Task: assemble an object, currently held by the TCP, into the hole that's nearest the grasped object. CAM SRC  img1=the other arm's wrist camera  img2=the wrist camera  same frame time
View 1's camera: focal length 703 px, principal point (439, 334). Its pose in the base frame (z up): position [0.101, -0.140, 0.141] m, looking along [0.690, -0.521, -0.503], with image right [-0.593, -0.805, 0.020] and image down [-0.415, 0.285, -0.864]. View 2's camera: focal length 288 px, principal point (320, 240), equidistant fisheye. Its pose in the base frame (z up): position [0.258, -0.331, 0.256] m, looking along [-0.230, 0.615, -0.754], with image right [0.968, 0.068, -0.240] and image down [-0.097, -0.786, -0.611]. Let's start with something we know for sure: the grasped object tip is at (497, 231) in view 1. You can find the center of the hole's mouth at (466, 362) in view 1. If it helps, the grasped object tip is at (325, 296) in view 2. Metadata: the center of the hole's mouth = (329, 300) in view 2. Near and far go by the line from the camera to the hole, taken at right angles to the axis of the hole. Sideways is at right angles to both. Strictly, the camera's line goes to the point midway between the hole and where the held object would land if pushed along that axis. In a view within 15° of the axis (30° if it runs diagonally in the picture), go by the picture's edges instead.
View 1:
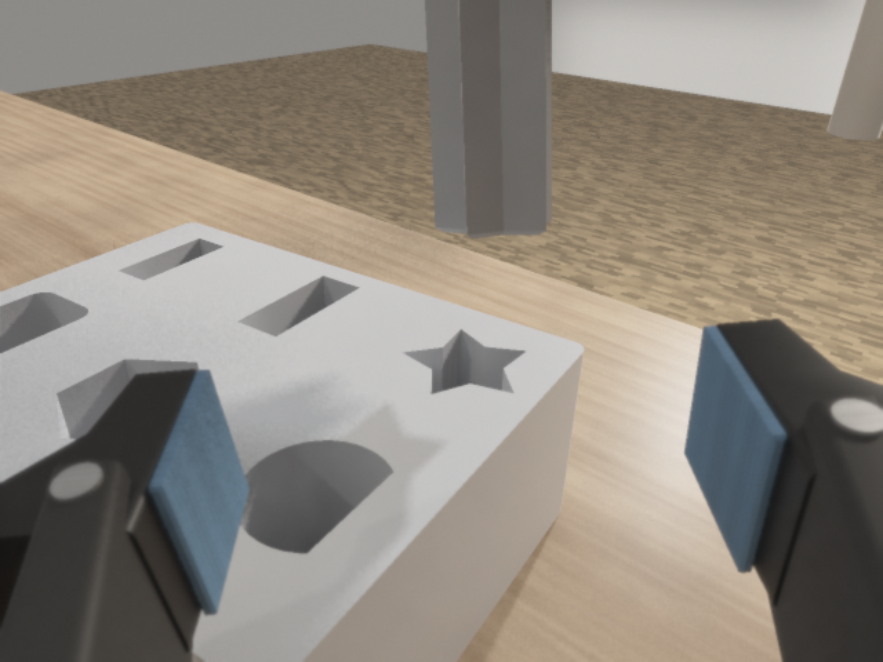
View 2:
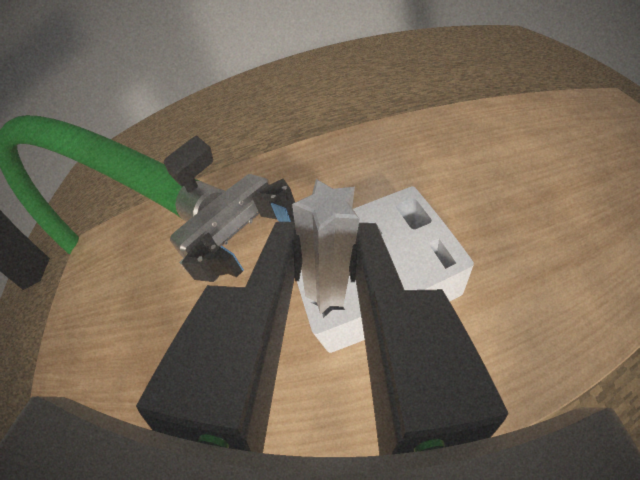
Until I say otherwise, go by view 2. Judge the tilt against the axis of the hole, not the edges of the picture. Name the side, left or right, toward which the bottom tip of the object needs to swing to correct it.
right
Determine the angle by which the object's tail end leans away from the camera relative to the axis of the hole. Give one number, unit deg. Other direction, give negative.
-11.3
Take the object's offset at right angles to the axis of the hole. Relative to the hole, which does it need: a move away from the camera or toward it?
away
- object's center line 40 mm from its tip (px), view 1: (493, 40)
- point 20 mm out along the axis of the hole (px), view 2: (323, 289)
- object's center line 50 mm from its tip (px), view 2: (326, 263)
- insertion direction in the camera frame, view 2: [0.24, 0.61, 0.75]
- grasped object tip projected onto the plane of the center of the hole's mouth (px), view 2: (334, 312)
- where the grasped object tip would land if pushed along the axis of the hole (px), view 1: (490, 341)
